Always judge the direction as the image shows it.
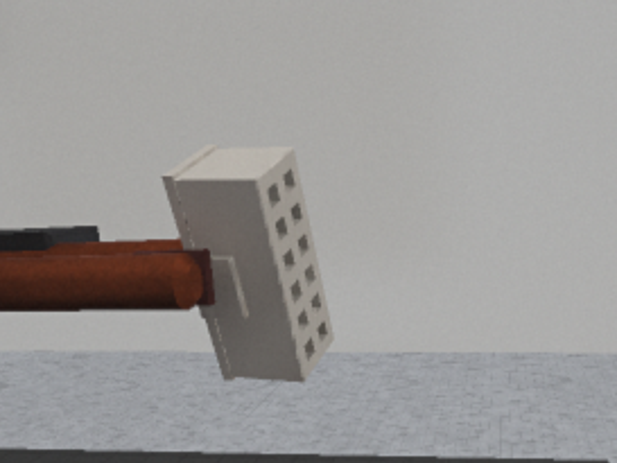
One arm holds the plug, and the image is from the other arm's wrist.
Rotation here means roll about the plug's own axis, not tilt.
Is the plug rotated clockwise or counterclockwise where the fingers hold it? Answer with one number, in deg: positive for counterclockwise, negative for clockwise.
20
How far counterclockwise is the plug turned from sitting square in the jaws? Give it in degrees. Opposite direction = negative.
20
